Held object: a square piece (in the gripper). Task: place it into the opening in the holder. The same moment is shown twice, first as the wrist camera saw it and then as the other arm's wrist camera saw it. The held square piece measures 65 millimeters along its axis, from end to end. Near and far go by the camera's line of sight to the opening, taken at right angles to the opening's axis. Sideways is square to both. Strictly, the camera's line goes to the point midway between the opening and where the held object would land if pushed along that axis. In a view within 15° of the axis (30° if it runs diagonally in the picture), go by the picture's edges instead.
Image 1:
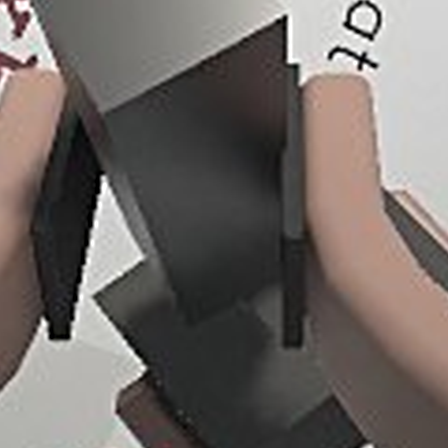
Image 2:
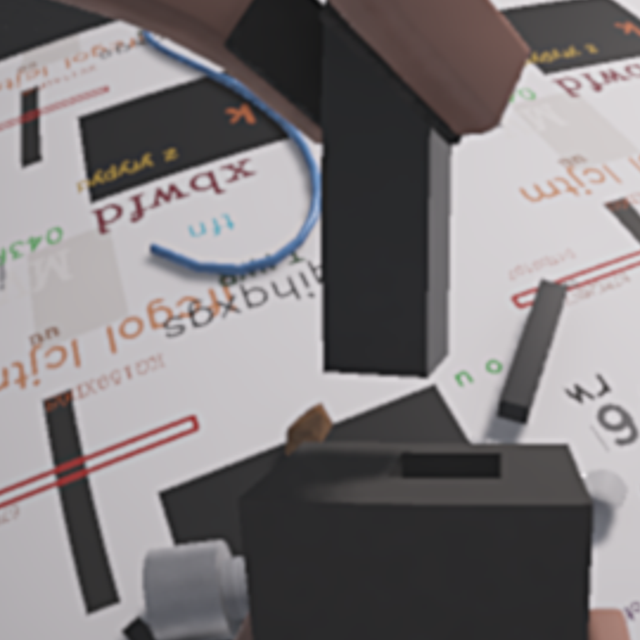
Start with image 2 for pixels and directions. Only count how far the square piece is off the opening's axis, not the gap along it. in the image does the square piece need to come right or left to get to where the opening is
right
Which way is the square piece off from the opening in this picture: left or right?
left
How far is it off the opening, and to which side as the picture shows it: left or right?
6.7 mm to the left
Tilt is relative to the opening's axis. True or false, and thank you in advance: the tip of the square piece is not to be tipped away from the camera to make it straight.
True
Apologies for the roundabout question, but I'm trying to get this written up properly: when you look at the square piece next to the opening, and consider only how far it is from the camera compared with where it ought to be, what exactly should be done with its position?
Move it closer to the camera
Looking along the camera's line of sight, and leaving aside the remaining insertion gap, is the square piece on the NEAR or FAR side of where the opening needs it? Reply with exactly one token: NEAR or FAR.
FAR
